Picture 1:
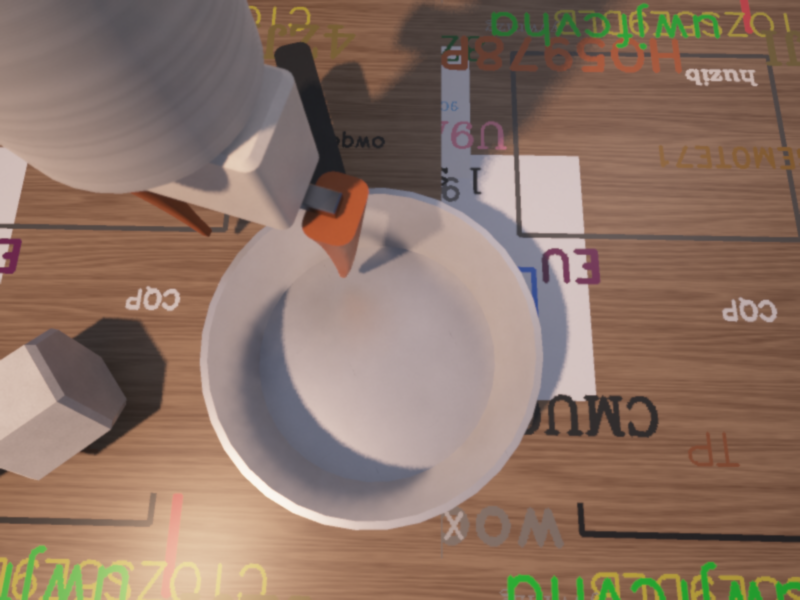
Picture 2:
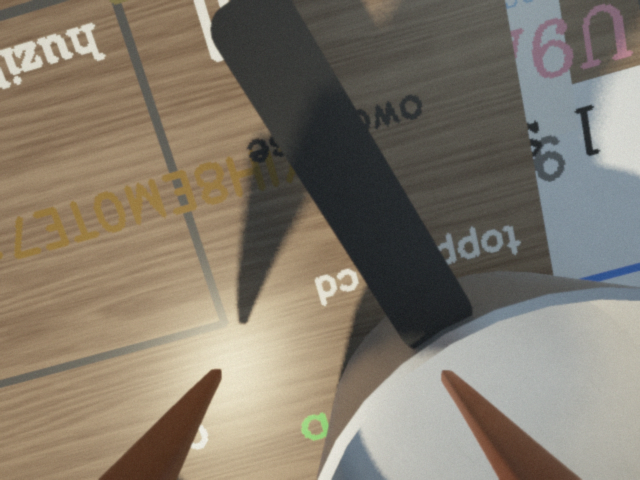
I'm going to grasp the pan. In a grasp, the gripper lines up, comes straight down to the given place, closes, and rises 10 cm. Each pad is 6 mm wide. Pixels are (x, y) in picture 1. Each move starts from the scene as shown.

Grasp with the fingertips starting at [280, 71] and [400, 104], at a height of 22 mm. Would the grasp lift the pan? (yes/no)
no

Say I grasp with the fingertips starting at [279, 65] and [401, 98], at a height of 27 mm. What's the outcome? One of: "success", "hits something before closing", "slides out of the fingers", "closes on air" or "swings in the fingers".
slides out of the fingers

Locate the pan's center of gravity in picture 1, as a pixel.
[373, 344]
